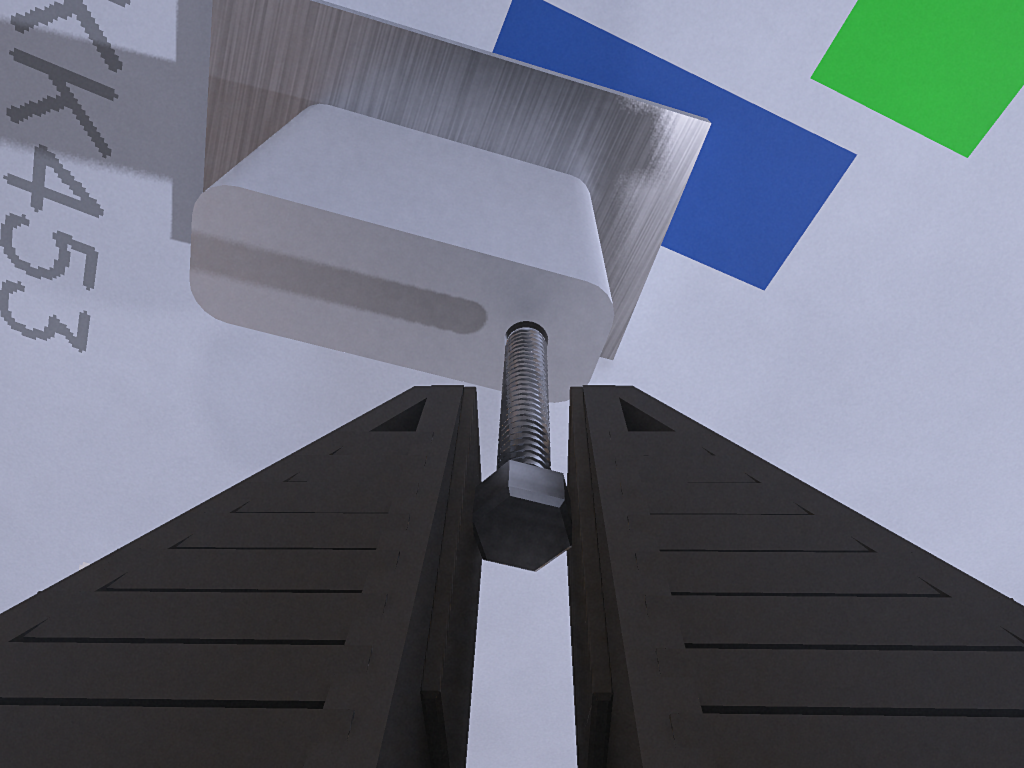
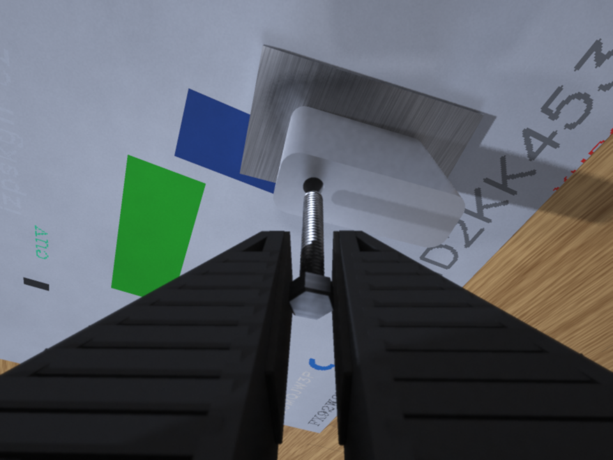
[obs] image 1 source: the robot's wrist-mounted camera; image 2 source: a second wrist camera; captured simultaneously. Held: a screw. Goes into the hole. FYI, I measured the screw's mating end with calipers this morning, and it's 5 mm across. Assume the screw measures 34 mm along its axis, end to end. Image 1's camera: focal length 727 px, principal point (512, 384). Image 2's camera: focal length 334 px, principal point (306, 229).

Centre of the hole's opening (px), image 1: (526, 340)
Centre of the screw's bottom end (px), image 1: (526, 345)
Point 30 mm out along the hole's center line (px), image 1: (523, 502)
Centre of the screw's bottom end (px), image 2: (313, 198)
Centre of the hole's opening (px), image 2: (313, 186)
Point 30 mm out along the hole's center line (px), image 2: (312, 261)
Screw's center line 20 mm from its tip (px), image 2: (312, 251)
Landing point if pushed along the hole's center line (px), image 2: (313, 191)
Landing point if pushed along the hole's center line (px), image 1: (526, 330)
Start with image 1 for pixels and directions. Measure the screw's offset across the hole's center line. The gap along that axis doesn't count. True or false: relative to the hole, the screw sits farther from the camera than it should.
False
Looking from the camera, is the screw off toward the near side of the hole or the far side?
Near side
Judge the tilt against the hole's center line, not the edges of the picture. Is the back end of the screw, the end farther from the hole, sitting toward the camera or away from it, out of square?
Toward the camera
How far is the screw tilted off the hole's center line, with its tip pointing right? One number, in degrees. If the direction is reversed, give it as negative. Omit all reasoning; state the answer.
0.0
